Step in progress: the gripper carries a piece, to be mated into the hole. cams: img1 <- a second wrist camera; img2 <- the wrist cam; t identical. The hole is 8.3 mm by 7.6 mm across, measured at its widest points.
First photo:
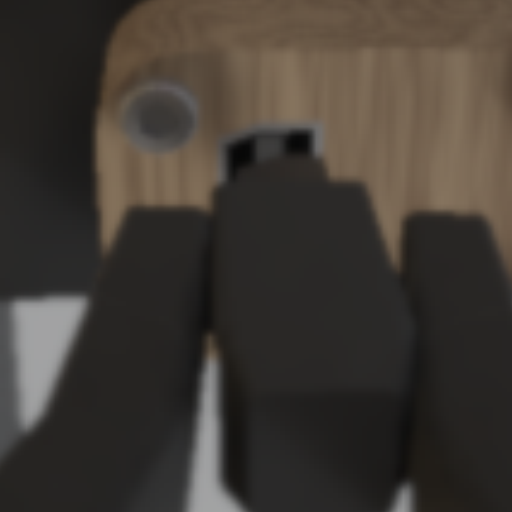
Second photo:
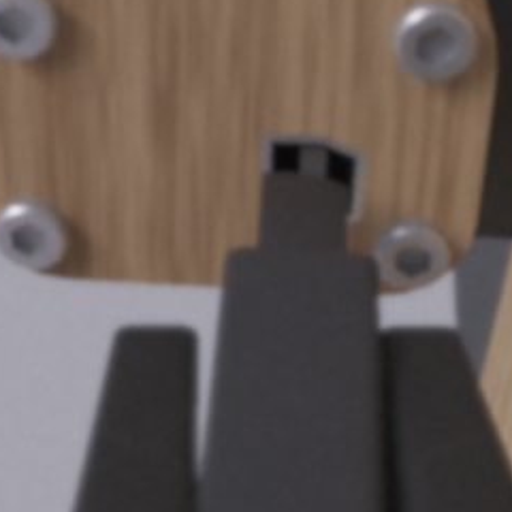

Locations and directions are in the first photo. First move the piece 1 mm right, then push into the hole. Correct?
Not yet. That move goes the wrong way. Swing the piece's tail end 8° to the far side, pivoting on its tip. Move the piece 1 mm left. Then slide it straight in.
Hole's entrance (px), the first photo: (269, 172)
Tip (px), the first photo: (279, 200)
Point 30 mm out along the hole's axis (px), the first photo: (291, 375)
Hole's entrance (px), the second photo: (312, 184)
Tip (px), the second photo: (303, 208)
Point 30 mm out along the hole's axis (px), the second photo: (304, 400)
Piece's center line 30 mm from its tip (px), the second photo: (290, 488)
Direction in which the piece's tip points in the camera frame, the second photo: [0.05, -0.63, 0.78]
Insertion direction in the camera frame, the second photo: [0.04, -0.51, 0.86]
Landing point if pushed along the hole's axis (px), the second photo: (305, 181)
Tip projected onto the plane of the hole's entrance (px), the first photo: (276, 174)
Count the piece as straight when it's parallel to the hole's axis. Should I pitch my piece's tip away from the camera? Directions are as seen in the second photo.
Yes.
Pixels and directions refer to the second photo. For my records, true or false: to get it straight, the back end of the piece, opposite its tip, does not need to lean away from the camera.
True
